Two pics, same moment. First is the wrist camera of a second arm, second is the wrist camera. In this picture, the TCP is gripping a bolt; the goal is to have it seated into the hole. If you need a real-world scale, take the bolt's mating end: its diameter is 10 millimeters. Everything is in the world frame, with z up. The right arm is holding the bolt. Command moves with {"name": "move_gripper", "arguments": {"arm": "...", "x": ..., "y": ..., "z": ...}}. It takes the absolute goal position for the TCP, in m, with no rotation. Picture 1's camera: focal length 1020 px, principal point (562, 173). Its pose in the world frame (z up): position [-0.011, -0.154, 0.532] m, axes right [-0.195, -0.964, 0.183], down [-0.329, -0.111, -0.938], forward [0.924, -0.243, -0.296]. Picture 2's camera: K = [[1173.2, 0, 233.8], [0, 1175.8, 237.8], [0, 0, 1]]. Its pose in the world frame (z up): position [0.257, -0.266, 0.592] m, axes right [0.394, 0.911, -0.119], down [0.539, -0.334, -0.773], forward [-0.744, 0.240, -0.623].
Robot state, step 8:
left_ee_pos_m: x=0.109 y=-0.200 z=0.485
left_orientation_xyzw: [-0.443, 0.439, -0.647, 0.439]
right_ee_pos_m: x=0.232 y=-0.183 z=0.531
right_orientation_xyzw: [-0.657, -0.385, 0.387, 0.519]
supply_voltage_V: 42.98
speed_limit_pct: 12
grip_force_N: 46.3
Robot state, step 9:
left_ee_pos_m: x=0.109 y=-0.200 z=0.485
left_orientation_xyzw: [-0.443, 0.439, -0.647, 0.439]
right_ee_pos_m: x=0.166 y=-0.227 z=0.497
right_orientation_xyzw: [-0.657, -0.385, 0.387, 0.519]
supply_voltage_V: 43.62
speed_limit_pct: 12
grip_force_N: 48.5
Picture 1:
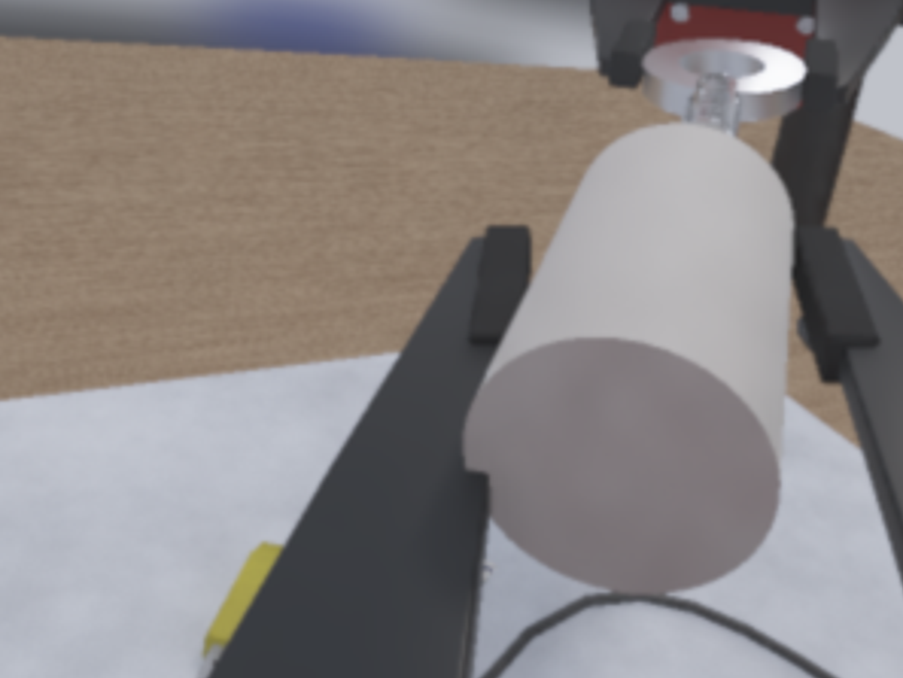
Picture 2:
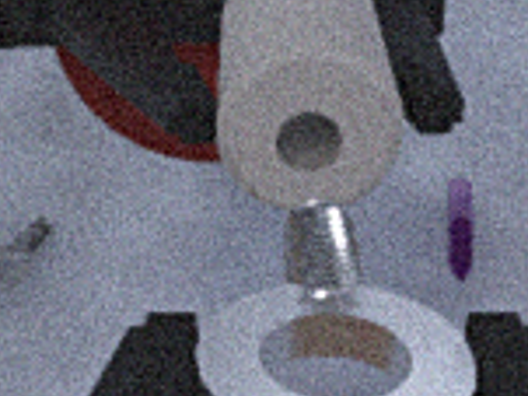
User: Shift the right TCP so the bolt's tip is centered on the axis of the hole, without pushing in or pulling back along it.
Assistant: {"name": "move_gripper", "arguments": {"arm": "right", "x": 0.166, "y": -0.227, "z": 0.497}}
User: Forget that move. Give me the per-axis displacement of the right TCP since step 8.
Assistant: x=-0.066 y=-0.044 z=-0.034
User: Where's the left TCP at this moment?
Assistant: x=0.109 y=-0.200 z=0.485
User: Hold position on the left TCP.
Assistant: {"name": "move_gripper", "arguments": {"arm": "left", "x": 0.109, "y": -0.200, "z": 0.485}}
